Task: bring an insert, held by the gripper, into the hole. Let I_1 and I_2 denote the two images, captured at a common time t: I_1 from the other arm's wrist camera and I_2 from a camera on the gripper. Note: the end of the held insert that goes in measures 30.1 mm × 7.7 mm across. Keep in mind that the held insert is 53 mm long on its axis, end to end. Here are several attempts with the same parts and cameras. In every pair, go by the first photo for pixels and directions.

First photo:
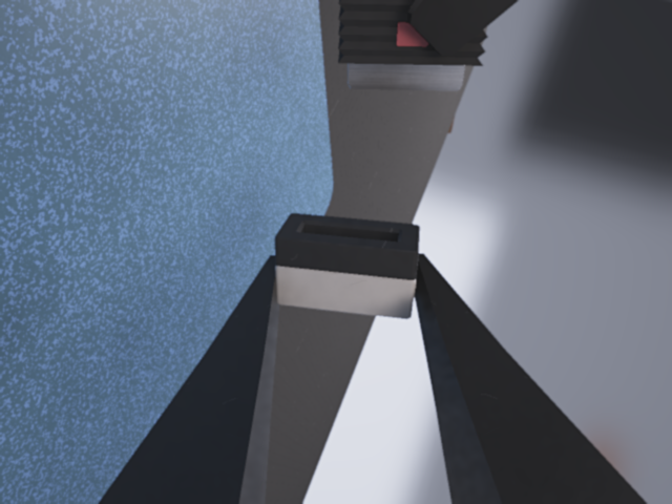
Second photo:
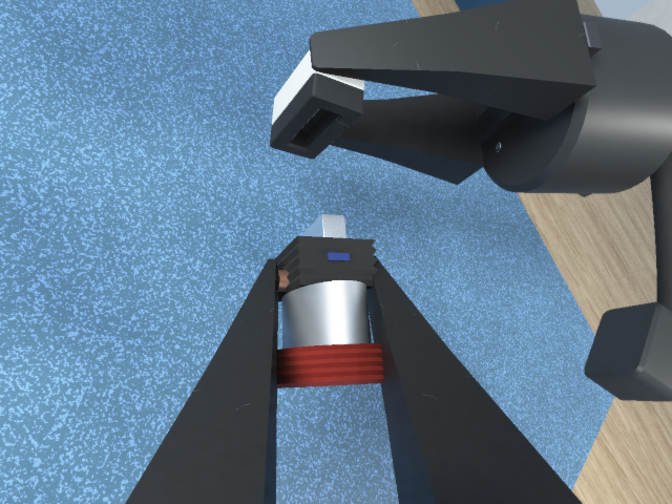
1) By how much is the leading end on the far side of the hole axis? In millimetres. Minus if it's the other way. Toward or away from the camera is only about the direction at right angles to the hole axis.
-0.7
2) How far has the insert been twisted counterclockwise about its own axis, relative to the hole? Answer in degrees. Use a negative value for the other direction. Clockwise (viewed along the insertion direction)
8
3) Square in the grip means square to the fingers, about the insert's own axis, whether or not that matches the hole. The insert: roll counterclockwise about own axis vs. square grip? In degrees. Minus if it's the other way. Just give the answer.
-16
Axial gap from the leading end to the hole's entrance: 44.1 mm

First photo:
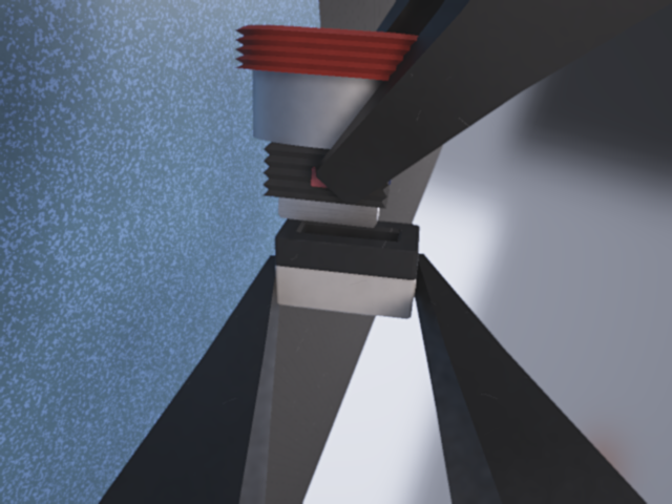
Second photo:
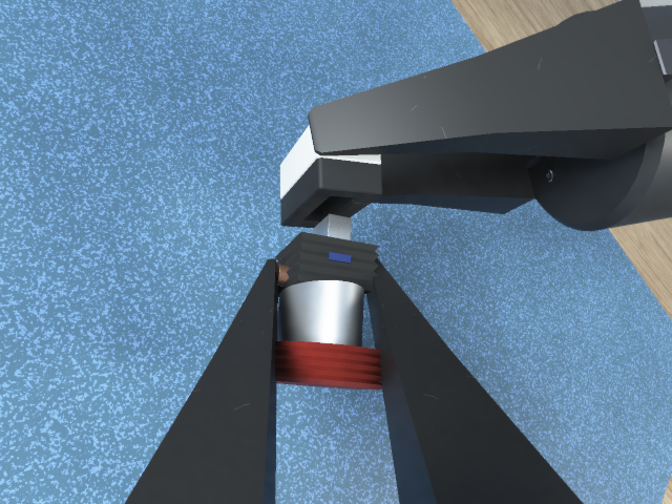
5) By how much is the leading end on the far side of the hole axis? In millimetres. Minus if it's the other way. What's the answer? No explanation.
-0.8
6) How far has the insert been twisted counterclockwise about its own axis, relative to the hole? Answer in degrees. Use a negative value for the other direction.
1
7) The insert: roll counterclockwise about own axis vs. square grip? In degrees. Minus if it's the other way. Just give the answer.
-16
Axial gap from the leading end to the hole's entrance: 3.8 mm

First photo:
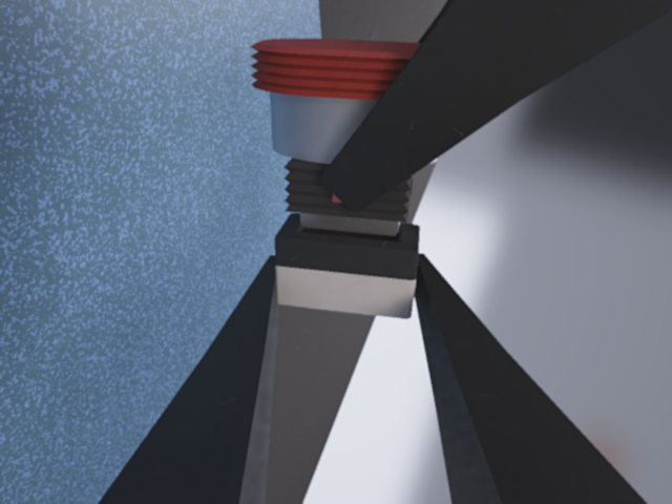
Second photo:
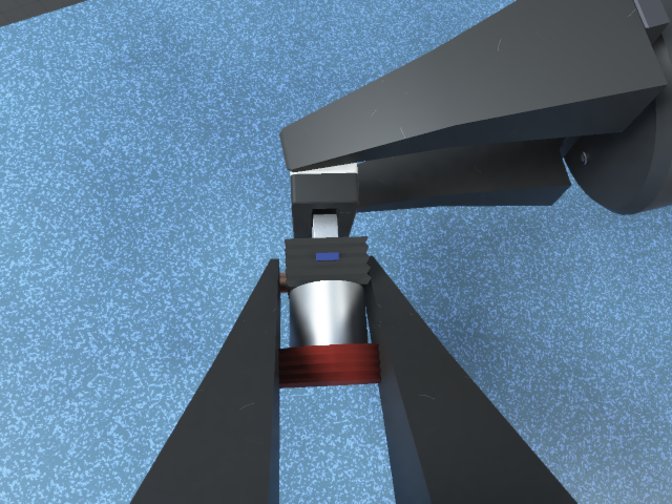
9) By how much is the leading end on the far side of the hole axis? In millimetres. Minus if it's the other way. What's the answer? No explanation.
0.0
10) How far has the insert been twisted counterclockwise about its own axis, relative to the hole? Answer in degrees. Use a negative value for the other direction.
0
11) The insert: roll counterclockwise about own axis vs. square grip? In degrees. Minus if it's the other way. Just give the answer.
0
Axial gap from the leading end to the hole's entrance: 1.3 mm
